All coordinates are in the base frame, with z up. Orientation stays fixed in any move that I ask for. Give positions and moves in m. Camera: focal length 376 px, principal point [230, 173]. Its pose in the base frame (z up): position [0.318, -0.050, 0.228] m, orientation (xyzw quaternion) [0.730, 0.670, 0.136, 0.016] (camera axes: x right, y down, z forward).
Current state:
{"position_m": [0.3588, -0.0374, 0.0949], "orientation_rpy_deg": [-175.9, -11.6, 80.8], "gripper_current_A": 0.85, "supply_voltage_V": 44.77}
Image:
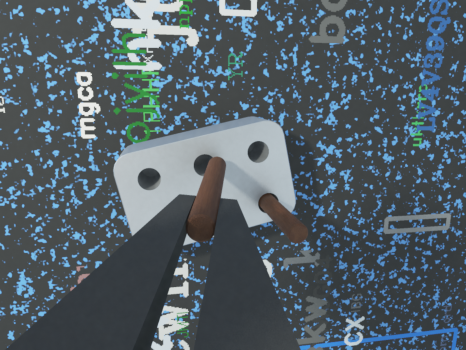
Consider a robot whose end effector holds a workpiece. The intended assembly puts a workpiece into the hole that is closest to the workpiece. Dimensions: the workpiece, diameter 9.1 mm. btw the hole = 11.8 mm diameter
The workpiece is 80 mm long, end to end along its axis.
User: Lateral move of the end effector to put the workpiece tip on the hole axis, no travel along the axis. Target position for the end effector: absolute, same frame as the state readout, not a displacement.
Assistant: [0.3598, -0.0429, 0.0949]

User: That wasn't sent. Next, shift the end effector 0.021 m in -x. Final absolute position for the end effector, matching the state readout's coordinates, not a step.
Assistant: [0.3378, -0.0374, 0.0949]
